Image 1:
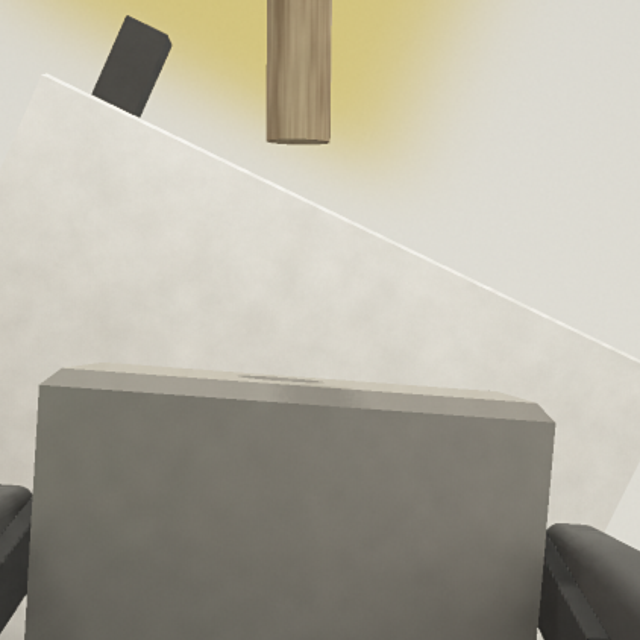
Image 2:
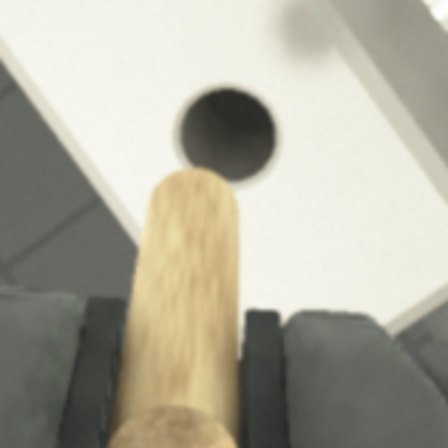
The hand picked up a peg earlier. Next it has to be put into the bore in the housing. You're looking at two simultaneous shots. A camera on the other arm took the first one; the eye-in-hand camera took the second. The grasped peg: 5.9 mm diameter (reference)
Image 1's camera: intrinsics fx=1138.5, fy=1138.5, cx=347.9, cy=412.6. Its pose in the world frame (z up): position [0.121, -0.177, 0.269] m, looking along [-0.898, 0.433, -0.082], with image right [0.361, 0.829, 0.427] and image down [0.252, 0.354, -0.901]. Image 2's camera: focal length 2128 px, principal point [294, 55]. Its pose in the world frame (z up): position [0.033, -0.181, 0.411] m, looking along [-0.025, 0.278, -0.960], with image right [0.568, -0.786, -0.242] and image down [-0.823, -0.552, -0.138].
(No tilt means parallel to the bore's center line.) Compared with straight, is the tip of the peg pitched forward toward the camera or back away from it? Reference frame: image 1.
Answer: The tip is pitched back away from the camera.

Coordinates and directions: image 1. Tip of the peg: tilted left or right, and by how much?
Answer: Right by 4°

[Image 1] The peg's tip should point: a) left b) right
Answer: a

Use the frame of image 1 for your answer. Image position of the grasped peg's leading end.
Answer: [298, 141]

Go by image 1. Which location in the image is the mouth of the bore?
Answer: [280, 379]

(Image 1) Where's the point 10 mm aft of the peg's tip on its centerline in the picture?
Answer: [299, 30]

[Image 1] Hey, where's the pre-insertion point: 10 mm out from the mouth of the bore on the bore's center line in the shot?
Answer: [288, 272]

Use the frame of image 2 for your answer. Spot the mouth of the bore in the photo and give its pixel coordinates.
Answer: [227, 137]

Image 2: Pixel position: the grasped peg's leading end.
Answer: [192, 213]

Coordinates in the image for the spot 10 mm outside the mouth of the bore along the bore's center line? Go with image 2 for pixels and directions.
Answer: [213, 169]

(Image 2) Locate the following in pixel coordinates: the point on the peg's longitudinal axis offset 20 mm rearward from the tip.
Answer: [184, 309]

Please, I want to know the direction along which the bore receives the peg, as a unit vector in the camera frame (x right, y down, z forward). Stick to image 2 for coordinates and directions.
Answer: [0.07, -0.18, 0.98]

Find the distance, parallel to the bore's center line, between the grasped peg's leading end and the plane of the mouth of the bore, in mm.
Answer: 22.1 mm

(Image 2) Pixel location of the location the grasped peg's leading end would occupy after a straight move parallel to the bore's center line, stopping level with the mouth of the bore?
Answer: [227, 137]

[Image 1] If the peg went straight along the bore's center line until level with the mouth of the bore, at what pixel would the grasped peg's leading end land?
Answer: [281, 379]

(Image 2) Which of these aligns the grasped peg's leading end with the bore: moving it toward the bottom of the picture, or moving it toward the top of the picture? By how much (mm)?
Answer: 0.0 mm
